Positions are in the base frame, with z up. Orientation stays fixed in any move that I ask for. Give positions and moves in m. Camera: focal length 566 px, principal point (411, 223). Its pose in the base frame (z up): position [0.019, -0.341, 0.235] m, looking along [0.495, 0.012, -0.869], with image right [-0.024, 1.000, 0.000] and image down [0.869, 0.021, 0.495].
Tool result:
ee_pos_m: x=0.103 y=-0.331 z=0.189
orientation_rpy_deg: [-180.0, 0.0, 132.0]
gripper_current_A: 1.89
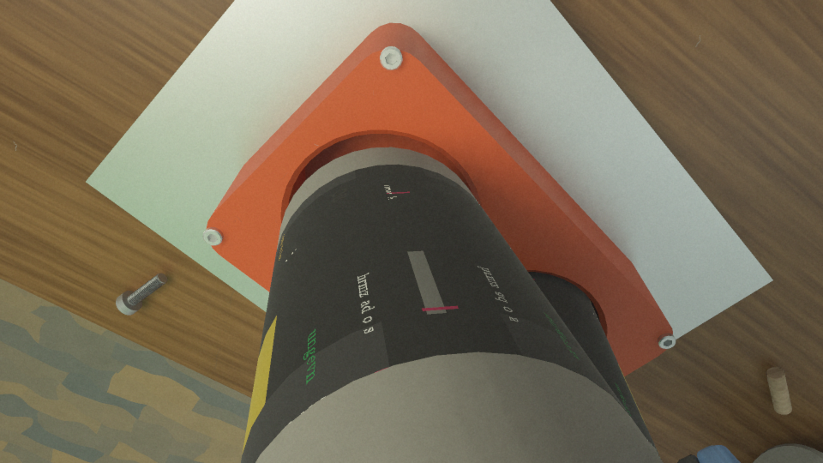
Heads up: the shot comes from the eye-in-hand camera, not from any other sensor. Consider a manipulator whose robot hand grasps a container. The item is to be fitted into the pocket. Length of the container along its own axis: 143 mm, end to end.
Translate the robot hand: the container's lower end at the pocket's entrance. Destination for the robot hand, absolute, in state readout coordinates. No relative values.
x=0.106 y=-0.332 z=0.172

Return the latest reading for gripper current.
1.89 A
